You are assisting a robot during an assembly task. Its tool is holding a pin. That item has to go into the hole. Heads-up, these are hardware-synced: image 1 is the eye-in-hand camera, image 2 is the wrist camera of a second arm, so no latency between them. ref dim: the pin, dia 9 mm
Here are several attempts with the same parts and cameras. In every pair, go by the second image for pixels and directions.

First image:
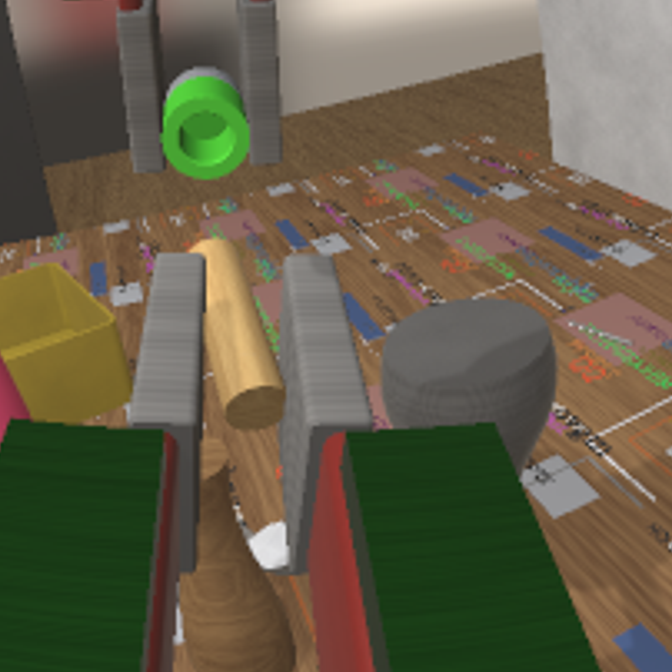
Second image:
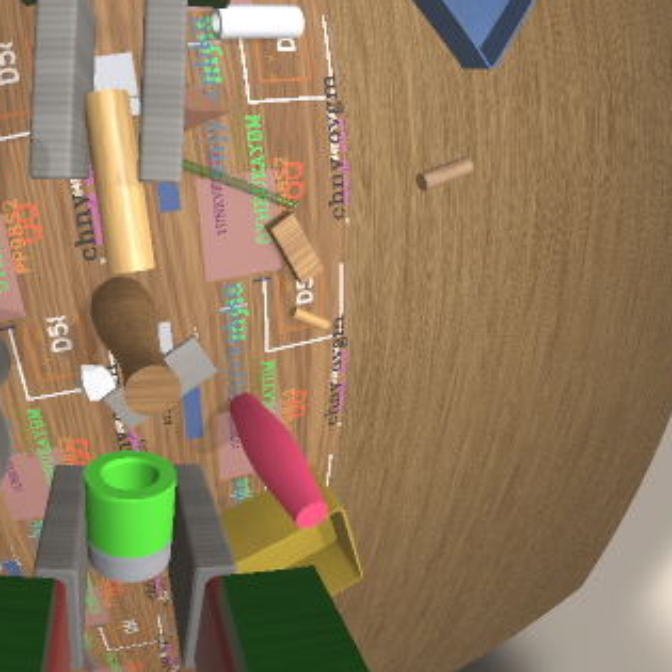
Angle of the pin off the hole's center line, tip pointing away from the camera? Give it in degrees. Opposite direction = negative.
-7
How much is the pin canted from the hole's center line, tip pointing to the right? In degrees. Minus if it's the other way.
8
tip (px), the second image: (131, 271)
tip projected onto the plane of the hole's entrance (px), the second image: (129, 457)
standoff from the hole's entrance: 40 mm

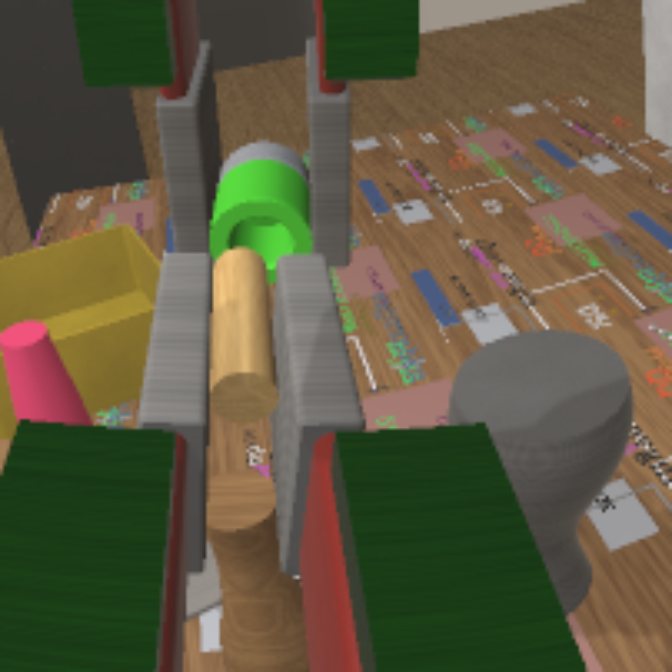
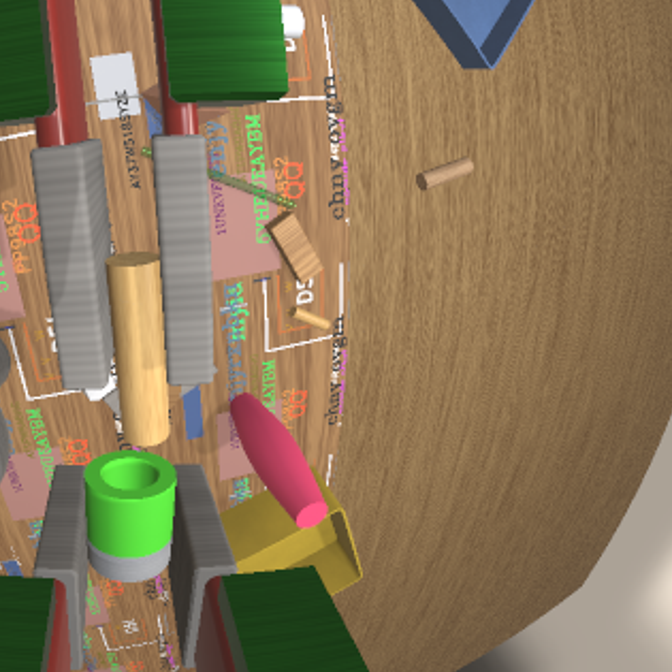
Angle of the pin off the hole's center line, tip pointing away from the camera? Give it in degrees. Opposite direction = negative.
7
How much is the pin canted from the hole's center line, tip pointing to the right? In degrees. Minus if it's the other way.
5
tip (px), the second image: (145, 432)
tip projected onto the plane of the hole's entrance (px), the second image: (144, 477)
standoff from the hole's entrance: 10 mm

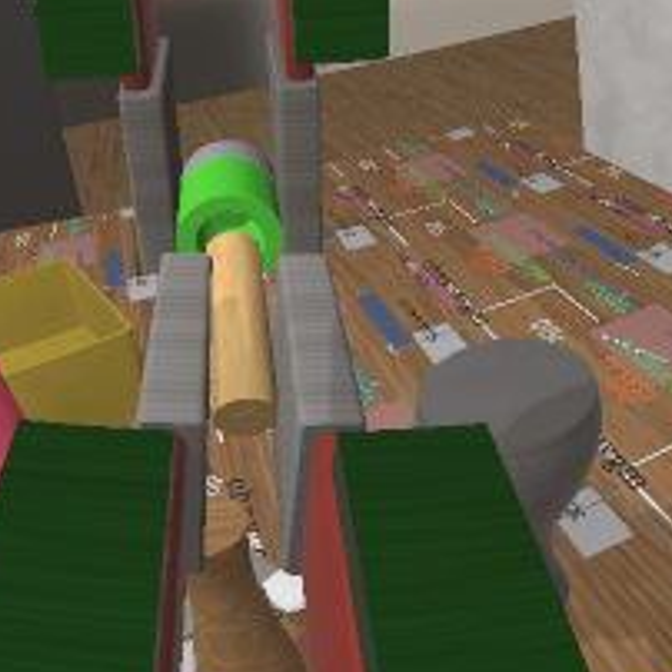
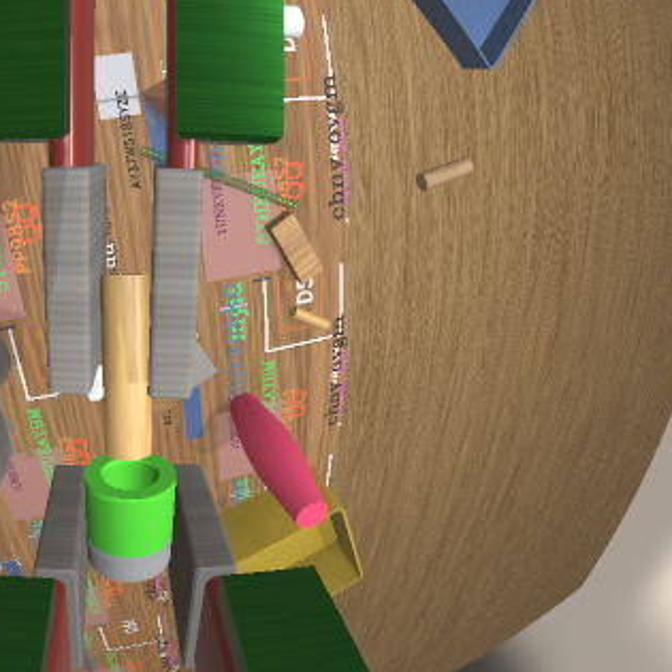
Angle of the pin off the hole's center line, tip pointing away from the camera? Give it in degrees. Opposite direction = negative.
-9
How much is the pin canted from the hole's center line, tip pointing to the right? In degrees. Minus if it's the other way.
2
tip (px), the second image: (128, 452)
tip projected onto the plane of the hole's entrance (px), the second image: (127, 477)
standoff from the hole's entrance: 6 mm

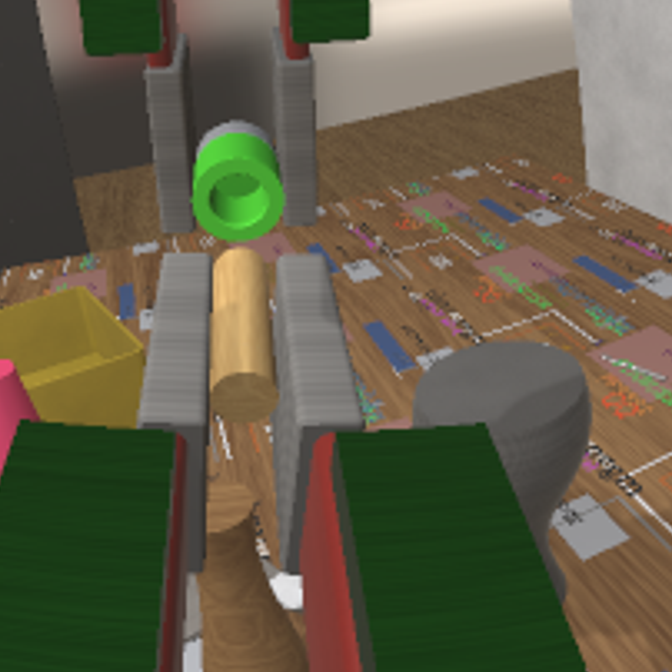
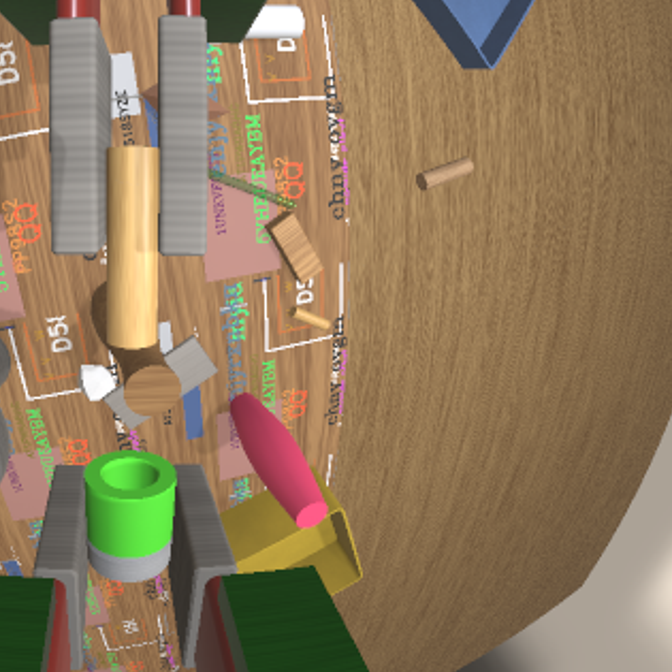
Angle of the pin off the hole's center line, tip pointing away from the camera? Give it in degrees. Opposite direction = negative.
0
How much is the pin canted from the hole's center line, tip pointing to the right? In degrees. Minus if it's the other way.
0
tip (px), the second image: (131, 340)
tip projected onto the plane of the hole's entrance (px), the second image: (130, 473)
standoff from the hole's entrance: 28 mm
